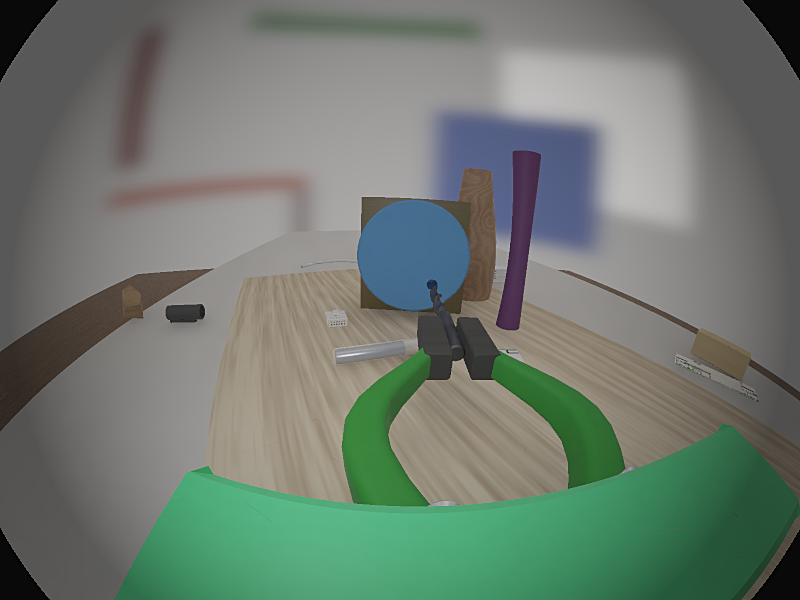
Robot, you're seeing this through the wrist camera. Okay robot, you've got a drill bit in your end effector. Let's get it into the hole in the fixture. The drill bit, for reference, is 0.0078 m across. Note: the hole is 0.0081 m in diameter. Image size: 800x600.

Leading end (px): (433, 290)
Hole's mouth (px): (432, 284)
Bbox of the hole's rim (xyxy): [426, 279, 437, 290]
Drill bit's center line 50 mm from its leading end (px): (443, 316)
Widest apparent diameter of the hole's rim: 11 px
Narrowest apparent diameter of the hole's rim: 10 px
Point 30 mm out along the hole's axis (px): (434, 296)
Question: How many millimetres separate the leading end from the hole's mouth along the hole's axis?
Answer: Unclear at this size: roughly 4 to 27 mm. A closer look would help.
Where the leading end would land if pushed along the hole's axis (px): (432, 283)
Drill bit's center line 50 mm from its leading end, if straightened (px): (439, 316)
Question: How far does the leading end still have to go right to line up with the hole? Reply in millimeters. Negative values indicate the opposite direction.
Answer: -0.4
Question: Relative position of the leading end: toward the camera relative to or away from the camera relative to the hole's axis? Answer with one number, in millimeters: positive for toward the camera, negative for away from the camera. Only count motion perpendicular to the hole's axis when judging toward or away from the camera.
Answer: 1.5
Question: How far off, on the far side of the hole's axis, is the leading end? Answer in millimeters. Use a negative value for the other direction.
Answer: -1.5
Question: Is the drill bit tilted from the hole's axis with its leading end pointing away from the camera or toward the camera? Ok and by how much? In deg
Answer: Toward, 1°
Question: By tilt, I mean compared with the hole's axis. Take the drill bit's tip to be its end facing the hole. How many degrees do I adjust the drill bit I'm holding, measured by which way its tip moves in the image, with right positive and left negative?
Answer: 3°
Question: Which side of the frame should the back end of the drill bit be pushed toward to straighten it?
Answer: Left
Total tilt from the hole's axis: 3°
